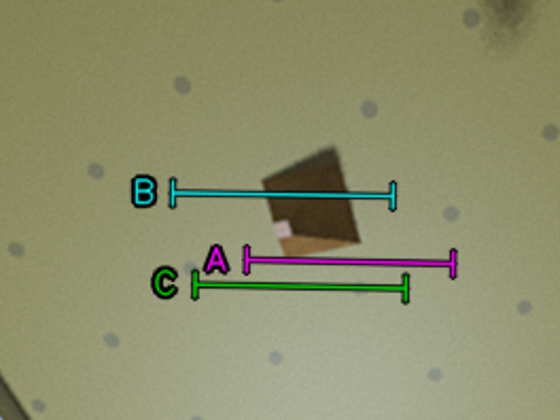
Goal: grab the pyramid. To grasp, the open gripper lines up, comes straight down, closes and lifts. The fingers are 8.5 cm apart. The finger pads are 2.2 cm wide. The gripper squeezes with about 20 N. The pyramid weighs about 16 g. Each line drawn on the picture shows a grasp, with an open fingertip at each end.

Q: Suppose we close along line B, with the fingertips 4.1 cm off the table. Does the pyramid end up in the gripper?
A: Yes
